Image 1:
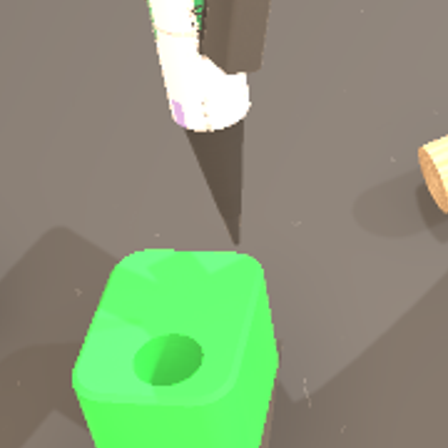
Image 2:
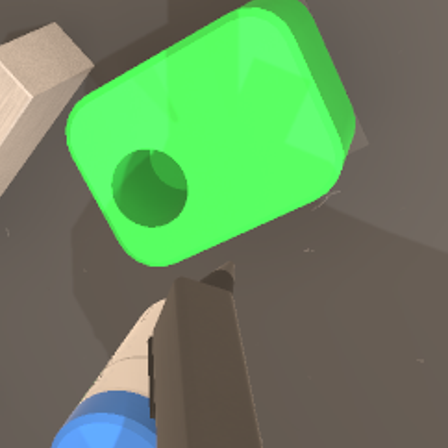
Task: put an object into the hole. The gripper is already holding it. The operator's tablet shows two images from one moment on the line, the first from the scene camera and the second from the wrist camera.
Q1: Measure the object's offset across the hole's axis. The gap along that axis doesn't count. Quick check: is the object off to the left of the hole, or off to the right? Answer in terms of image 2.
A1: It's off to the right.
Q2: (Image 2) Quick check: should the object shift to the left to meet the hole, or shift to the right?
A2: It should shift to the left.
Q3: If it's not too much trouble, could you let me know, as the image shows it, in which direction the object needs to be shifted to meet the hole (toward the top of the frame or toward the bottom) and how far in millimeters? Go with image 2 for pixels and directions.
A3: Toward the top of the frame, 7.8 mm
